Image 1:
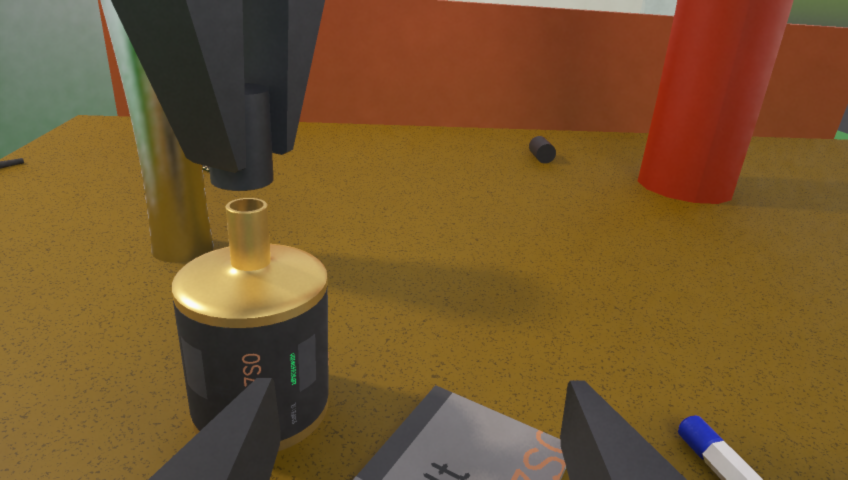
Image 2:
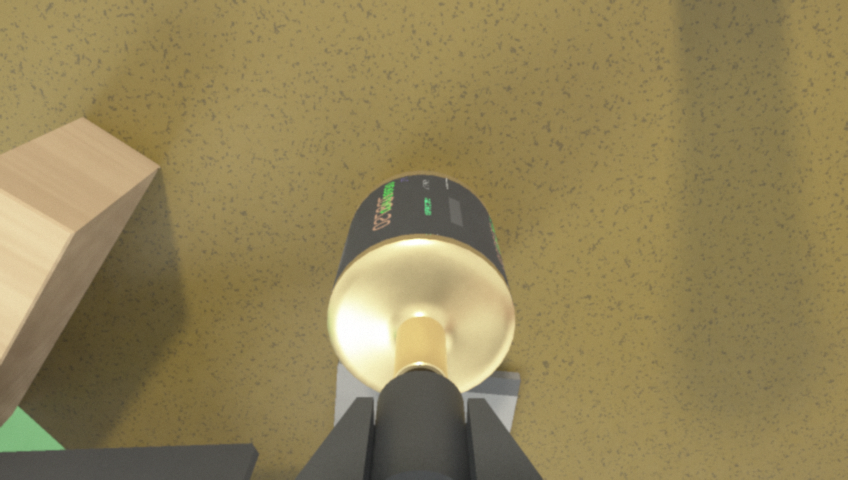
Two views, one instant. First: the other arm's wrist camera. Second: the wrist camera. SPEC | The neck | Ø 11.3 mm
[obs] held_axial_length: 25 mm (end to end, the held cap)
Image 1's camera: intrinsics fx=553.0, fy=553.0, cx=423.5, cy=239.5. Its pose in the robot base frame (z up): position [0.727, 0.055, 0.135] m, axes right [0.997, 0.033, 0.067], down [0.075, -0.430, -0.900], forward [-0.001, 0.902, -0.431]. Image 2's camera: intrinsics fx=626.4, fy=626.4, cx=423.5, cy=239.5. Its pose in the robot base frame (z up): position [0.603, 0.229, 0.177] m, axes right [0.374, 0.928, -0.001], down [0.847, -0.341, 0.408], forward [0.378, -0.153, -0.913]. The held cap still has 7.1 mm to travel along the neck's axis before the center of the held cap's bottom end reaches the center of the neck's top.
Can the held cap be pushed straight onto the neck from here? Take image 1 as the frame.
Yes. It's lined up and straight, so guide it straight on.
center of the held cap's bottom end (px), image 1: [242, 180]
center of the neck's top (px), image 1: [246, 205]
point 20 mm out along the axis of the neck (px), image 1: [241, 135]
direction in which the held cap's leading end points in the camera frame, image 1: [-0.07, 0.90, 0.43]
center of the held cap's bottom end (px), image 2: [420, 405]
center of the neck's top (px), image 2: [420, 386]
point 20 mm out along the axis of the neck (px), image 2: [419, 458]
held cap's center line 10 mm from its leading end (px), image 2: [420, 442]
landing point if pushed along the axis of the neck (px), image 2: [420, 383]
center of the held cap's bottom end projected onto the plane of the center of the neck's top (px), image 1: [244, 204]
